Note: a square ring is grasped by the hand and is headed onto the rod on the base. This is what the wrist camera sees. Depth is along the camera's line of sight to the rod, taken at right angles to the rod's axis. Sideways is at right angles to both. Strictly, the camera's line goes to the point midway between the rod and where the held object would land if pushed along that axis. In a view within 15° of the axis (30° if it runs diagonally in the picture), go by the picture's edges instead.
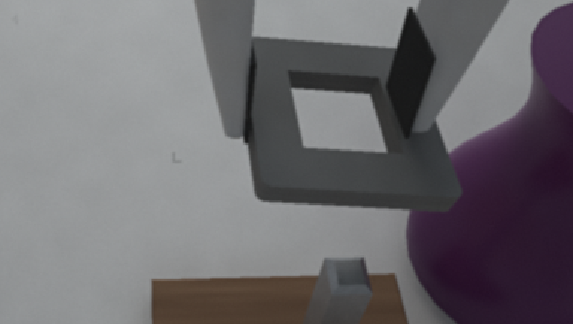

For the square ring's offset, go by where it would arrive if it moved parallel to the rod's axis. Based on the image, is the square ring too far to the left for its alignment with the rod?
Yes
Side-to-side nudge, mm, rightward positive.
9 mm
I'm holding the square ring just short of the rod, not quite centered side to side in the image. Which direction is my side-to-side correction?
Rightward.
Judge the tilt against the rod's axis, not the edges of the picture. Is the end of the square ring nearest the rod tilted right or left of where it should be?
left
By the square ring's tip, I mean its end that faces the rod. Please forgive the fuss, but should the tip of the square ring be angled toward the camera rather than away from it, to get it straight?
No
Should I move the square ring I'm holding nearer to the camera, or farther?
I should move it nearer.
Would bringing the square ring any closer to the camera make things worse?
No
